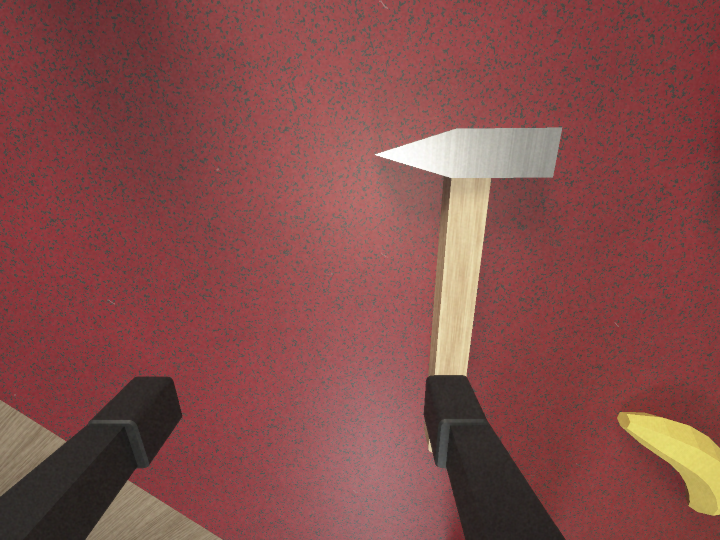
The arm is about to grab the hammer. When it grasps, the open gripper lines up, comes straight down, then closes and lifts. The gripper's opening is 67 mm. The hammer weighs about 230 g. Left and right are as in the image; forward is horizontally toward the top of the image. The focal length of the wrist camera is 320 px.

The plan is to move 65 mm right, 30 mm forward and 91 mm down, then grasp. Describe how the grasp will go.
It's held firmly, and lifts cleanly.

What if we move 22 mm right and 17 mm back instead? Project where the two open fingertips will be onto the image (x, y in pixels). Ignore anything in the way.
(265, 445) and (496, 444)

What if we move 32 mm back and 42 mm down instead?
(245, 387) and (401, 386)

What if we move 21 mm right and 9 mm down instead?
(266, 376) and (490, 375)

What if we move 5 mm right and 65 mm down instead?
(265, 297) and (410, 296)

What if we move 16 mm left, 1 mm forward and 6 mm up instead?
(100, 412) and (364, 411)
